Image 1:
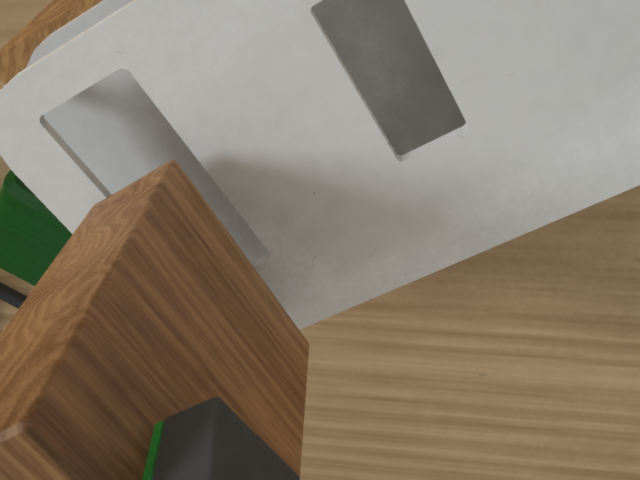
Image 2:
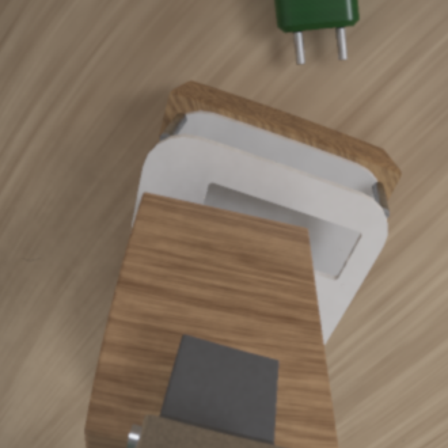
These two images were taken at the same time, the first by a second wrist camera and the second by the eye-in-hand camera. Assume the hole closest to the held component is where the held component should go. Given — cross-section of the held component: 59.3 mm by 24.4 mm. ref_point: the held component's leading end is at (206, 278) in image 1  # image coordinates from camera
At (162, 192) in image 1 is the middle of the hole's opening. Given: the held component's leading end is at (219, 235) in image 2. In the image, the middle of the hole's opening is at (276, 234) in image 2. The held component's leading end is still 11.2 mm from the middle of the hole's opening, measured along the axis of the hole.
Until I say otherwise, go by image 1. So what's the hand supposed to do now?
Swing the held component's tail end 4 degrees right and 8 degrees away from the camera, pivoting on its leading end. Shift the held component 15.3 mm left and 13.6 mm towards the camera. Then slide it straight in.
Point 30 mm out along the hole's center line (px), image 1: (137, 270)
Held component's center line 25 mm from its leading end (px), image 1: (186, 338)
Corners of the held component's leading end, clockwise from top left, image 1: (96, 207), (174, 161), (306, 343), (233, 378)
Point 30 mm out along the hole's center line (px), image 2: (269, 286)
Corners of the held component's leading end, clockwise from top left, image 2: (145, 192), (306, 228), (286, 272), (137, 241)
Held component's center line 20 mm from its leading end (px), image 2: (216, 274)
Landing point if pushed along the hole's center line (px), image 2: (225, 218)
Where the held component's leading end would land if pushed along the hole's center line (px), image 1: (211, 250)
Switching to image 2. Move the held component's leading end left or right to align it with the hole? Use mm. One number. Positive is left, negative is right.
-20.4
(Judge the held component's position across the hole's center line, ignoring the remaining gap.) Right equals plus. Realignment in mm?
20.4 mm
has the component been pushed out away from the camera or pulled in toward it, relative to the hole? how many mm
pulled in toward the camera, 2.0 mm
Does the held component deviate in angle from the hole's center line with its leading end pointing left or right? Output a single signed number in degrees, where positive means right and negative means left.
-8
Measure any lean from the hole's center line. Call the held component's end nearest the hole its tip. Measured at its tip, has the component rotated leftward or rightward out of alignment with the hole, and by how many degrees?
Leftward, 8°
